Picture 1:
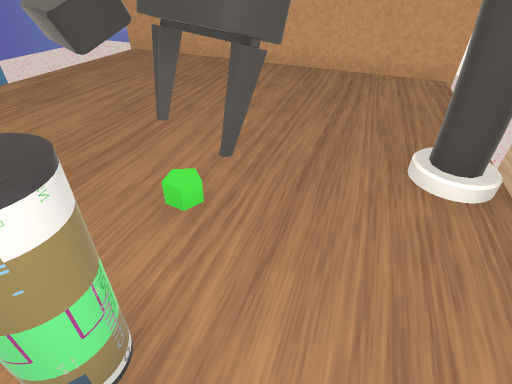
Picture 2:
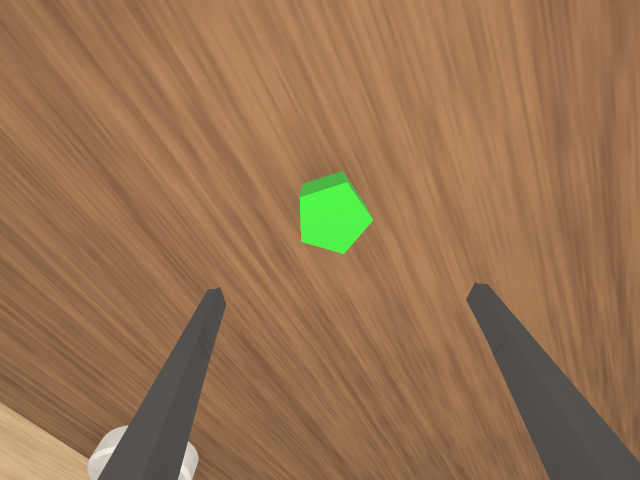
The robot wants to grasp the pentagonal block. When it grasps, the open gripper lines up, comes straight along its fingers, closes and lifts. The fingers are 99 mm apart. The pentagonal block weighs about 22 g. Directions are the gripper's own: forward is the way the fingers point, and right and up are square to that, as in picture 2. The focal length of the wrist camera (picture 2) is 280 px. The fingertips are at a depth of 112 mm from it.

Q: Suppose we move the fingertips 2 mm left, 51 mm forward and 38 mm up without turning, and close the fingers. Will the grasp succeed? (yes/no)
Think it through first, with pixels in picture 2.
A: Open fingertips: [227, 152] and [445, 147]
Their height above the table: 24 mm
Way in: clear.
Between the pads: nothing. They close 8 mm to the side of it.
Answer: no

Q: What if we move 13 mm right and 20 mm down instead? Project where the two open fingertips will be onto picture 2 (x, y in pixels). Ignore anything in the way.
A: [264, 322] and [486, 318]

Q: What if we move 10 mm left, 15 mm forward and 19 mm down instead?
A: [219, 296] and [423, 292]
